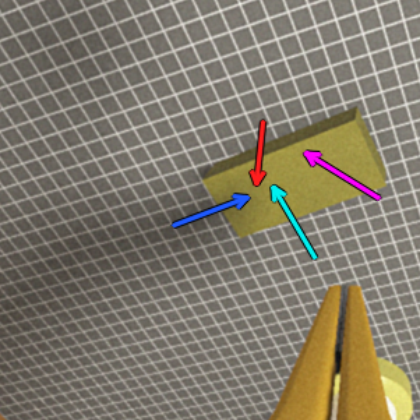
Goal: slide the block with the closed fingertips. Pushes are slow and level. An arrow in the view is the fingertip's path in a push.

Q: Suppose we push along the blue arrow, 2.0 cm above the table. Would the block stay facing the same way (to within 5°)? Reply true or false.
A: true
